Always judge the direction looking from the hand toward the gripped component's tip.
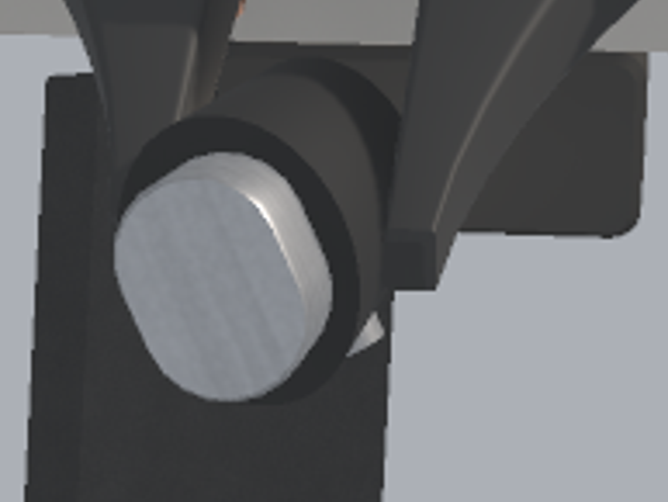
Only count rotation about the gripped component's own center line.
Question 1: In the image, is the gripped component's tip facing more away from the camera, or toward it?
toward
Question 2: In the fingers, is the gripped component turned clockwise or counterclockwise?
clockwise
